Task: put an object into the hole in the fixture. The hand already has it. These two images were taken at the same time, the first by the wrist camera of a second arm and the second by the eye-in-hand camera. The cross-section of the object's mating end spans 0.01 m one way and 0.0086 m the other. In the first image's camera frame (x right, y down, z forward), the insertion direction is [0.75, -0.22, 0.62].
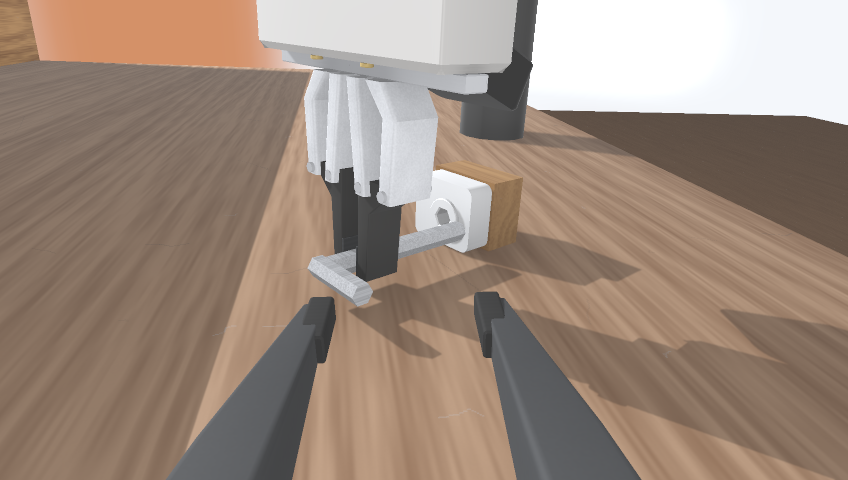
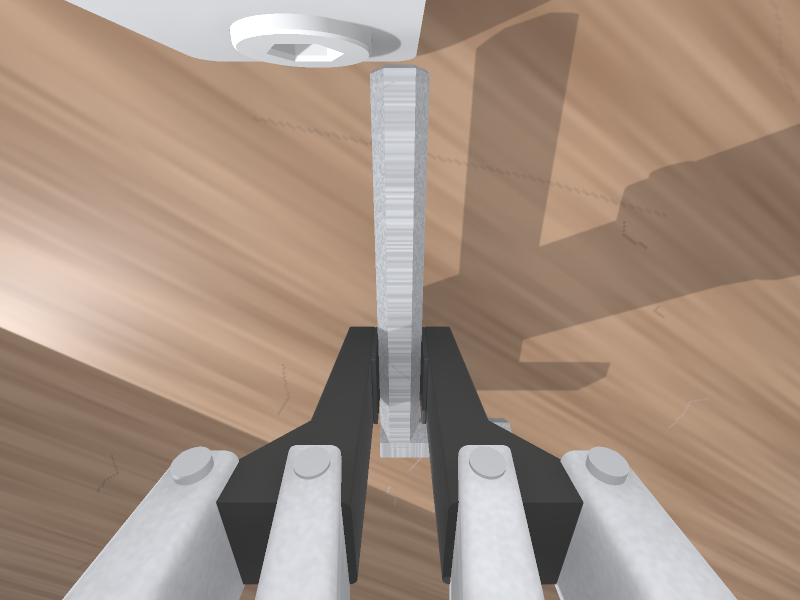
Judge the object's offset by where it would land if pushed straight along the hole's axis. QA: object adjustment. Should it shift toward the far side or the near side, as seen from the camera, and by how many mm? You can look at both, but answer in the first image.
Far side, 12.5 mm
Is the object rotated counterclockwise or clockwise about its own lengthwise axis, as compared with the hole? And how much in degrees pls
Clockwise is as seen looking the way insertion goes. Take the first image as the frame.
0°
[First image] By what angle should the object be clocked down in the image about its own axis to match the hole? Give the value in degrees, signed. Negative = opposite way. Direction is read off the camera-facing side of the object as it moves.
0
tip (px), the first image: (459, 230)
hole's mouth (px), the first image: (442, 218)
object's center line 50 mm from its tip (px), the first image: (382, 252)
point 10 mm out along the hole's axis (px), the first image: (428, 221)
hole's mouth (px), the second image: (305, 53)
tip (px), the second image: (399, 69)
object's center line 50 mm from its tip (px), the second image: (399, 334)
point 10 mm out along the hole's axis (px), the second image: (311, 124)
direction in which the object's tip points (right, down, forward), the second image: [0.00, -0.91, -0.42]
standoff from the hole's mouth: 1.8 mm
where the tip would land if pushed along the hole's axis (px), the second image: (399, 56)
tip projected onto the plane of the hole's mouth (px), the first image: (462, 229)
